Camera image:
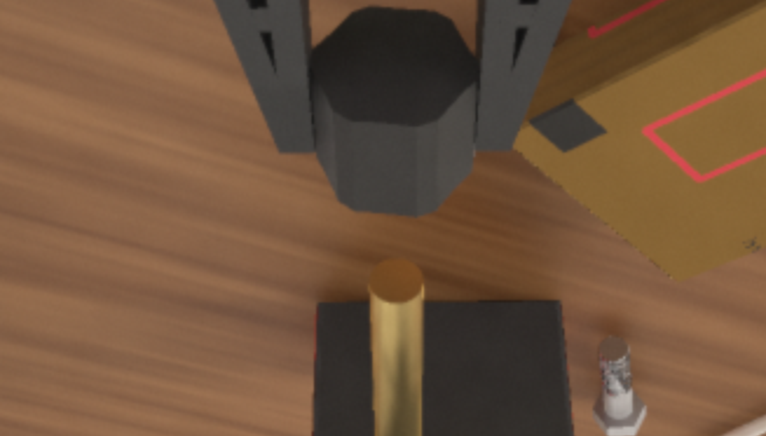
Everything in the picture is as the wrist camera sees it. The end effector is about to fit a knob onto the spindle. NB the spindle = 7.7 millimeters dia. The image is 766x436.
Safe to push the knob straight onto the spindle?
Yes. It's lined up and straight, so slide it straight on.
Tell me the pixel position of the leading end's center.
[394, 157]
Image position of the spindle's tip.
[396, 280]
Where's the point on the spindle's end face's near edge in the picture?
[396, 303]
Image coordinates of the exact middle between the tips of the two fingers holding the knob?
[394, 129]
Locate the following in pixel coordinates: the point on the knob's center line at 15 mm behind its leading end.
[393, 77]
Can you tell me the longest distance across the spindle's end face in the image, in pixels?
54 px
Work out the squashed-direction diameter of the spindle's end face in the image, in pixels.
45 px
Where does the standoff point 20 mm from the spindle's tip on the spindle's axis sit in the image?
[395, 195]
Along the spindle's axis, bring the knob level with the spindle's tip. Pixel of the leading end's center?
[396, 280]
